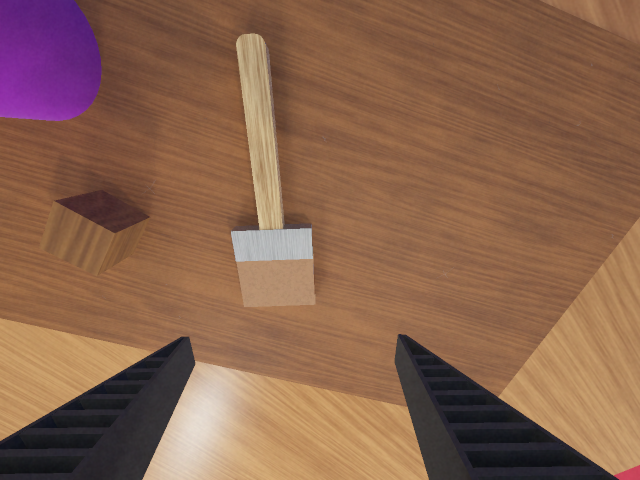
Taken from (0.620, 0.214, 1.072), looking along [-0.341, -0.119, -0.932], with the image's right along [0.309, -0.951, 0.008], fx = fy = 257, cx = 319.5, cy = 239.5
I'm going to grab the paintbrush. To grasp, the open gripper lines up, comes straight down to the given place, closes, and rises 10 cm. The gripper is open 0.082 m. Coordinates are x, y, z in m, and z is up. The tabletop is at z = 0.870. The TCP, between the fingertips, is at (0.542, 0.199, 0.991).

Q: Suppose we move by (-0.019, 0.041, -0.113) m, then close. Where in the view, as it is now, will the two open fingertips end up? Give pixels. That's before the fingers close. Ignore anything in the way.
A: (201, 250) and (301, 249)

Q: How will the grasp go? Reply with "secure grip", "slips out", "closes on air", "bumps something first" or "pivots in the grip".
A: bumps something first

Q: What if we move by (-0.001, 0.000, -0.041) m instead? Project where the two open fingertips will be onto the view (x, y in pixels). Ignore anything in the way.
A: (225, 295) and (373, 294)

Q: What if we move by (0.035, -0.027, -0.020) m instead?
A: (286, 271) and (471, 270)

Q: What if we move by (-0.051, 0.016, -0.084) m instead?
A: (212, 311) and (319, 310)

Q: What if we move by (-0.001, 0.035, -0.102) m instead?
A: (207, 238) and (315, 237)

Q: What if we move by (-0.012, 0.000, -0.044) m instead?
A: (224, 307) and (366, 306)

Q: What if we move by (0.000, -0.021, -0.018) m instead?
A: (253, 331) and (424, 329)

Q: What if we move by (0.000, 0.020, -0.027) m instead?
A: (176, 298) and (343, 296)
